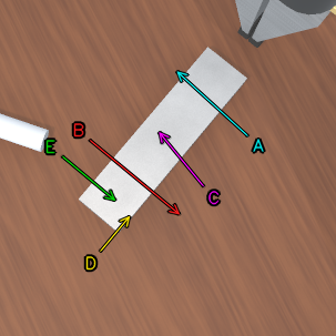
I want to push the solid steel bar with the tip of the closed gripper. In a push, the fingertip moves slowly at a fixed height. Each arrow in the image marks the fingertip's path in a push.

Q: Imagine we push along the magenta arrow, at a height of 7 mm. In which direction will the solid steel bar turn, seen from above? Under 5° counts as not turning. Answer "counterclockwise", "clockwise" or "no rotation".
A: no rotation
